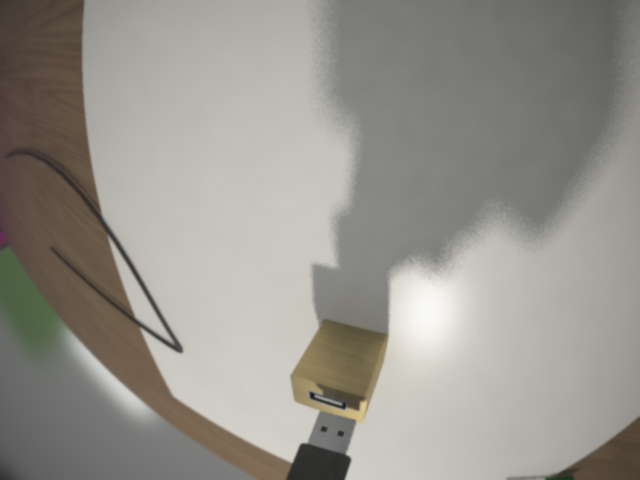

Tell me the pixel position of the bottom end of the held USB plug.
[338, 417]
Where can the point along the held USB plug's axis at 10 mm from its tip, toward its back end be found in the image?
[328, 445]
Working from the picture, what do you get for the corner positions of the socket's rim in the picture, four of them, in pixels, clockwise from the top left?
[309, 390], [346, 402], [345, 410], [309, 398]
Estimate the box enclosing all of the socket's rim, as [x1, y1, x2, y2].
[309, 390, 346, 410]
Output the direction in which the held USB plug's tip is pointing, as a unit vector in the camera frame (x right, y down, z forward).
[0.32, -0.62, 0.71]
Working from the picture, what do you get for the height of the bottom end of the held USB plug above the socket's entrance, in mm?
3.9 mm
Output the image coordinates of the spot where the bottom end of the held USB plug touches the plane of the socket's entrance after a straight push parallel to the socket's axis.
[342, 407]
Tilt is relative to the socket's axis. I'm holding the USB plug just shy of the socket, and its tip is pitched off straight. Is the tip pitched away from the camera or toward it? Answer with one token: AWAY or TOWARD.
TOWARD
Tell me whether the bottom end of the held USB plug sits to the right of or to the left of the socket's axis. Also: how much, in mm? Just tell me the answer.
Right, 5.4 mm
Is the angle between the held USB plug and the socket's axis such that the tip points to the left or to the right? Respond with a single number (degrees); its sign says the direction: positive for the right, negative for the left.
-5
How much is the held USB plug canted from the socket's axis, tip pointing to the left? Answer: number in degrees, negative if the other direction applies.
5
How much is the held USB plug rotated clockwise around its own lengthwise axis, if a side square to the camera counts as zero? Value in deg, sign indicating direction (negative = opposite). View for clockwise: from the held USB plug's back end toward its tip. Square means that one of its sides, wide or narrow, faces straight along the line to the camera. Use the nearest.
-8
